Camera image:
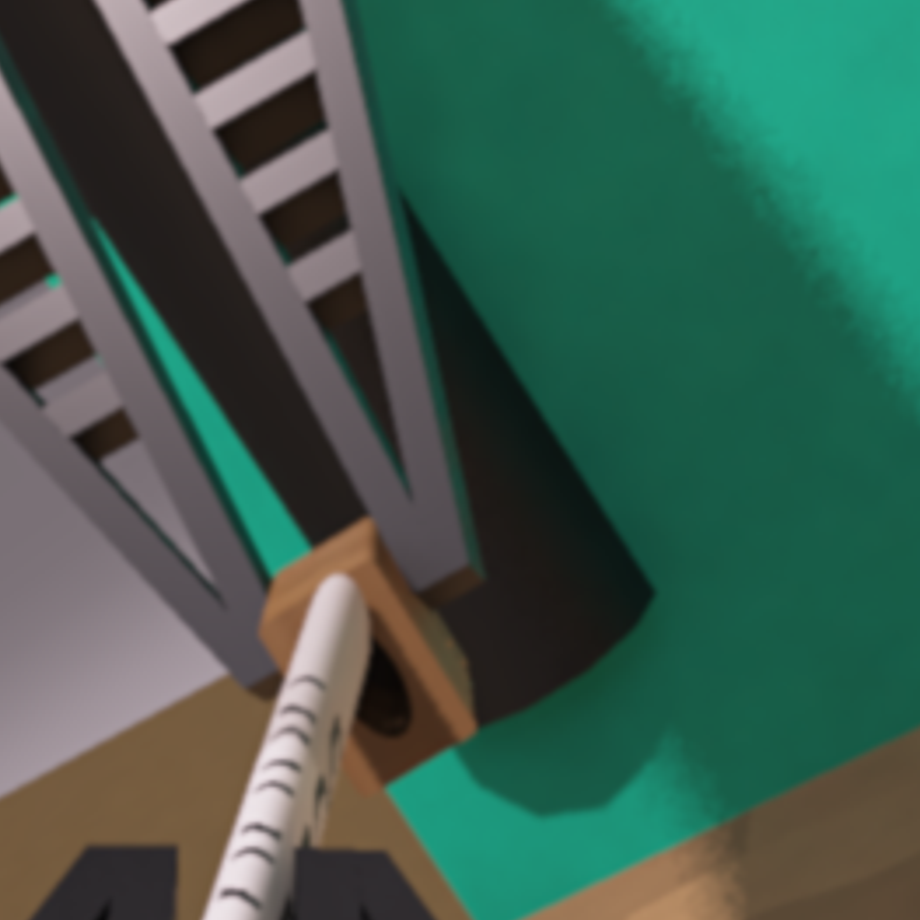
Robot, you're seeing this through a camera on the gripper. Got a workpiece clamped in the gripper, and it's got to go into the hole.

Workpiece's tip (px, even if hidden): [338, 635]
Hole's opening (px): [367, 679]
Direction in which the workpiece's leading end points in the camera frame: [0.11, -0.19, 0.98]
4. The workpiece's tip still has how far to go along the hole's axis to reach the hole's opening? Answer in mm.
Can't tell exactly when looking along the axis: probably 0 to 15 mm. A side view would settle it.
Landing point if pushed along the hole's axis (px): [339, 633]
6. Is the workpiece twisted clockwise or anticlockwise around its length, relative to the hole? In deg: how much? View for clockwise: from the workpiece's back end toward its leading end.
Clockwise, 34.1 degrees
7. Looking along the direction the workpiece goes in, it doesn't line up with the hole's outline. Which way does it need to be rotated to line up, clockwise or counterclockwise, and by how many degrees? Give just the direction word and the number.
counterclockwise 34.1
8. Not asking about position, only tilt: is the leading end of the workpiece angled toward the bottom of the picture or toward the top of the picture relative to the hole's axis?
Up
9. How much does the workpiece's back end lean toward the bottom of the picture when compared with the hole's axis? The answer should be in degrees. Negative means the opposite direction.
7.3
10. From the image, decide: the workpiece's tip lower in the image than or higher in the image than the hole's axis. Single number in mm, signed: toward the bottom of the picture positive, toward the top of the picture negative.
-3.2
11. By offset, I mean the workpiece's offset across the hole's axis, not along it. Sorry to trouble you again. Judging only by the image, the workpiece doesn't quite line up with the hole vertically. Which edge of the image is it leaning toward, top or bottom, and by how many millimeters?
Top, 3.2 mm
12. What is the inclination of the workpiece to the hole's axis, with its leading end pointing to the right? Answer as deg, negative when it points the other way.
3.8
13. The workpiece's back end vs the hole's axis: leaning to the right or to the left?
Left
